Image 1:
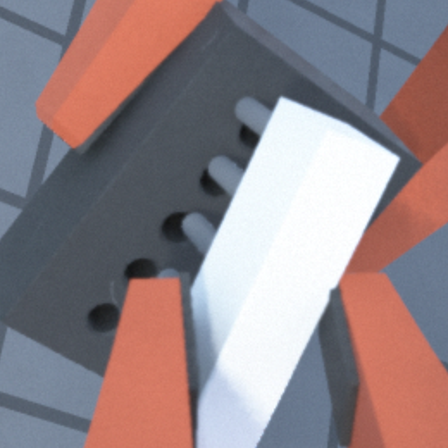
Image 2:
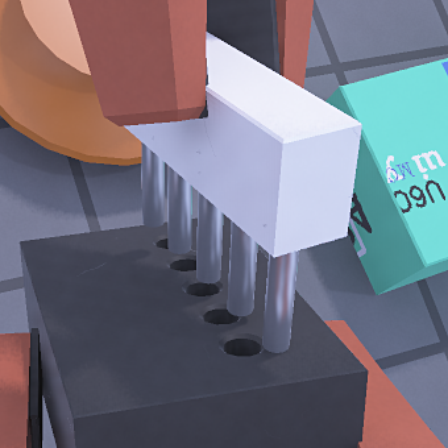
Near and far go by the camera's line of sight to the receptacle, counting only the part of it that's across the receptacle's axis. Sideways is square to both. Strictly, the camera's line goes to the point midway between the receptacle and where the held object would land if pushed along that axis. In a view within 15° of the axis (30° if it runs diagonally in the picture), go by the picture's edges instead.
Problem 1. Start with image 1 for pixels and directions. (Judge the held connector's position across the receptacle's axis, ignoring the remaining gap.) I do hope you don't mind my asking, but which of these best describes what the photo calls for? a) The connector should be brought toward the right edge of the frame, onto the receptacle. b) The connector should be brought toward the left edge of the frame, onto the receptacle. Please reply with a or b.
b
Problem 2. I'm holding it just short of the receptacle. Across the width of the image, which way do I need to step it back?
To the left.
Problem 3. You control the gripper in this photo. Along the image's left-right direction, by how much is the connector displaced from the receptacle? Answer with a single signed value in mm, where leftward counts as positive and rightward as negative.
-2 mm
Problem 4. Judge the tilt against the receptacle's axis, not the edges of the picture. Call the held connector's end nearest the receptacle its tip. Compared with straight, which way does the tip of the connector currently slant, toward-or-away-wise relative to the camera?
Away from the camera
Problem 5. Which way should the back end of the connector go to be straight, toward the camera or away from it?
Away from the camera, by 3°.
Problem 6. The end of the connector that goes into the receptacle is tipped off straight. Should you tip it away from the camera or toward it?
toward
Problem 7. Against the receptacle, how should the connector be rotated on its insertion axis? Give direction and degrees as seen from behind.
Clockwise 12°
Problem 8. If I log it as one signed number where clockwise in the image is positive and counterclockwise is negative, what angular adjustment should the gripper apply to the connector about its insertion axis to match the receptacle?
12°
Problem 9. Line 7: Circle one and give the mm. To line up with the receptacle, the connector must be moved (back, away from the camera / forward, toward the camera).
Back, away from the camera, 1 mm
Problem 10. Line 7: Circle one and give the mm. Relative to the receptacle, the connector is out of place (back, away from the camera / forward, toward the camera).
Forward, toward the camera, 1 mm
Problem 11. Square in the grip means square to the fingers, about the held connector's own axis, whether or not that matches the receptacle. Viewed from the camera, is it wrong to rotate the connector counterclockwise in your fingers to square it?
No
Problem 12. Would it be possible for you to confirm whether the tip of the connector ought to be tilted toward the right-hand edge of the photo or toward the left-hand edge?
It ought to be tilted toward the right-hand edge.
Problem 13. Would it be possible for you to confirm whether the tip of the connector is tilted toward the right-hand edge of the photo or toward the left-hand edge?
It is tilted toward the left-hand edge.
